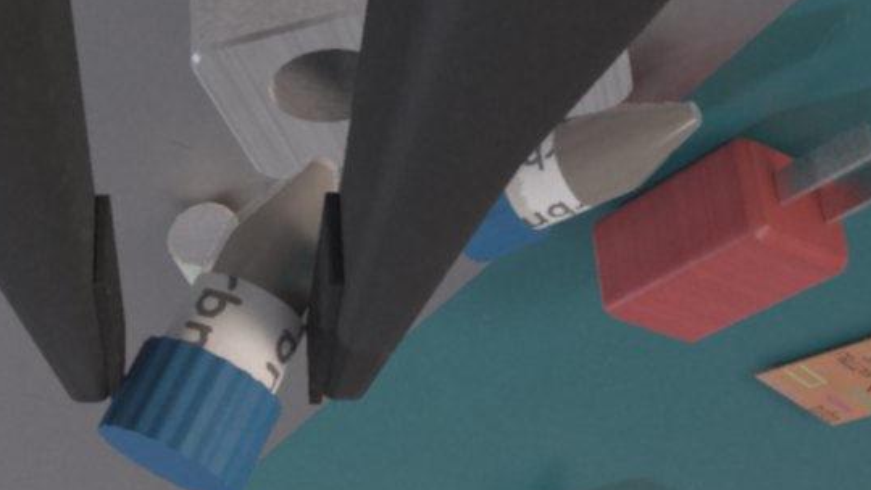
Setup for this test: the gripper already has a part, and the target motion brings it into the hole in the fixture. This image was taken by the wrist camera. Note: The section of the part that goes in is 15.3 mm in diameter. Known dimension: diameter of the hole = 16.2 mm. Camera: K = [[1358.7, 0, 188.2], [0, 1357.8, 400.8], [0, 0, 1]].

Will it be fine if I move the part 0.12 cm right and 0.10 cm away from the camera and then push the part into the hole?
Not yet. Tilt the part's tail end 27.7° right and 3.9° toward the camera, pivoting on its tip. Then make that move, and slide it straight in.
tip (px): (324, 164)
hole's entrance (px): (329, 87)
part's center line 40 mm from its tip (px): (184, 430)
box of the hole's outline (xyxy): [269, 48, 390, 122]
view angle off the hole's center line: 53.6°
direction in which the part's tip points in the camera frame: [0.45, -0.86, 0.25]
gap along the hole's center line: 1.27 cm
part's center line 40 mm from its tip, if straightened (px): (338, 452)
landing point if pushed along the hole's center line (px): (320, 83)
